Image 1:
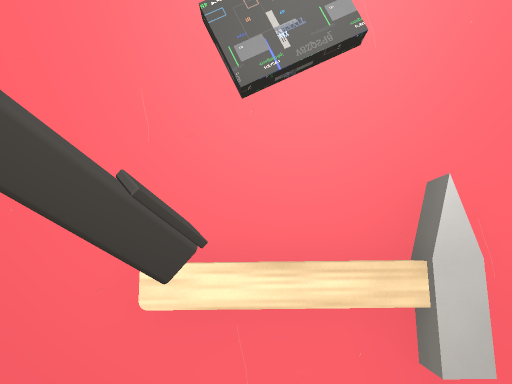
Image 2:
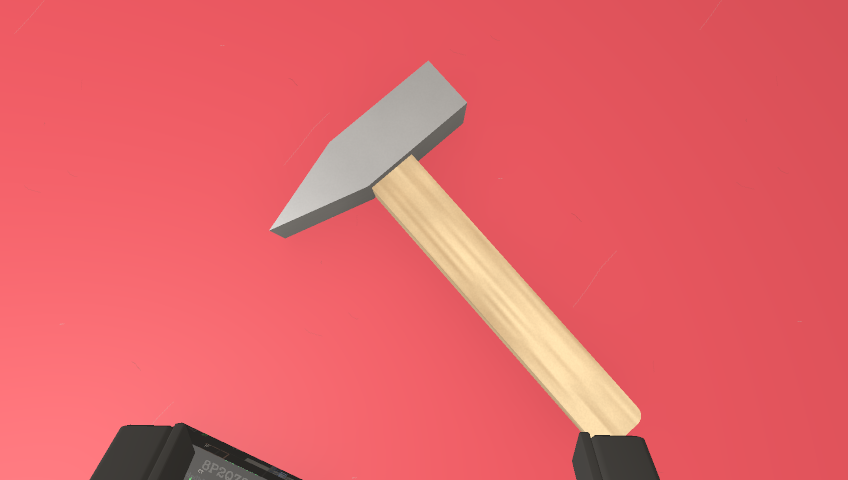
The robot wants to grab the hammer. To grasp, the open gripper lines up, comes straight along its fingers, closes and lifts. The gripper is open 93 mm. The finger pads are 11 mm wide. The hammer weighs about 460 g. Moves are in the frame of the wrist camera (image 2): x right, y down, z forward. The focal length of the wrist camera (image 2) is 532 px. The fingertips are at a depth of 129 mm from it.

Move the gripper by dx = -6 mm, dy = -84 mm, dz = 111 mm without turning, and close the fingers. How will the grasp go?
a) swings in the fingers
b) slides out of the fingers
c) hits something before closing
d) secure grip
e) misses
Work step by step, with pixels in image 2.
Open fingertips: (284, 158) and (490, 162)
Their height above the table: 17 mm
Way in: clear.
The fingers overlap it by 17 mm from their tips.
They meet a corner or a slope.
That's too steep for friction to hold.
Answer: b

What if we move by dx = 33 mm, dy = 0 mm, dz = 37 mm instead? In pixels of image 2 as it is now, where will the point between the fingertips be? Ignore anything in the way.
(496, 396)

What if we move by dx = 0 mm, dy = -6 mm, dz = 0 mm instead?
(382, 417)

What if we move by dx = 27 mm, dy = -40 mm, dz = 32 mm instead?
(478, 269)

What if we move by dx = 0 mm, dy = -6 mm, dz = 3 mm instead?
(383, 410)

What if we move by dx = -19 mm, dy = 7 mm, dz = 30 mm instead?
(327, 426)

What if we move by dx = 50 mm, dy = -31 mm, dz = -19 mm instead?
(618, 327)
